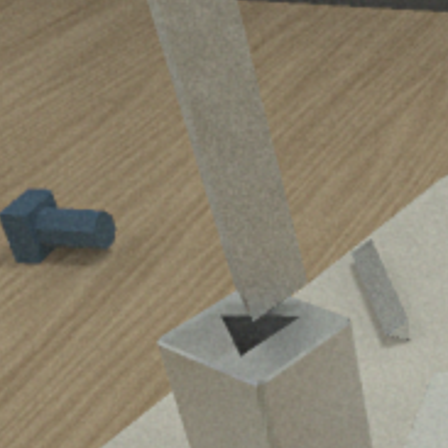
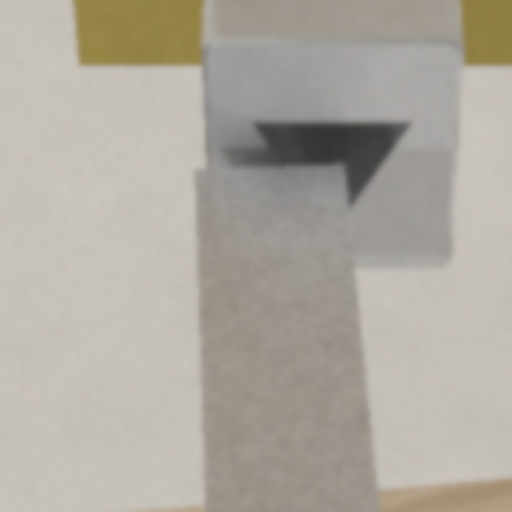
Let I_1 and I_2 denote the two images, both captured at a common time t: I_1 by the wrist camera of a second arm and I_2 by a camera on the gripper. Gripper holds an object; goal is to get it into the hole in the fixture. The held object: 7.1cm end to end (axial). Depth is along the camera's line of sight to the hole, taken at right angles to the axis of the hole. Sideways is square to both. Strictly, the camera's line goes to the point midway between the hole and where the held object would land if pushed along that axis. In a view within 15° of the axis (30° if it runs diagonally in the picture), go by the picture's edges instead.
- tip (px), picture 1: [265, 298]
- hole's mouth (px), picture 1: [254, 329]
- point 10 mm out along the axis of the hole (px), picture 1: [240, 269]
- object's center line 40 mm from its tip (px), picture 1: [190, 35]
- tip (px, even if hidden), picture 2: [269, 198]
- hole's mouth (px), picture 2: [331, 161]
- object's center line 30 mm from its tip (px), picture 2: [287, 465]
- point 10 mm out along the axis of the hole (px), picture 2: [332, 242]
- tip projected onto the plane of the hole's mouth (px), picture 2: [270, 182]
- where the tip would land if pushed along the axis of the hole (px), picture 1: [268, 309]
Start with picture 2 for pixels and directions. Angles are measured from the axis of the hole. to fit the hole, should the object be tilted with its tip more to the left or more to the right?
right
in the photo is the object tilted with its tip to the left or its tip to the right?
left
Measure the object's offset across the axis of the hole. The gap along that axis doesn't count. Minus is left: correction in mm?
5 mm
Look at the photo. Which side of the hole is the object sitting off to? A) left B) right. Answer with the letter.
A
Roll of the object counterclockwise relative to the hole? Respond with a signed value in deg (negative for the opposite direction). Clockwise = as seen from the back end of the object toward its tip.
0.0
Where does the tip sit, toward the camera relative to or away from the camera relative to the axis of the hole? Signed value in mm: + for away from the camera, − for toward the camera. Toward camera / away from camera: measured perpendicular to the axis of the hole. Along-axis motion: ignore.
2
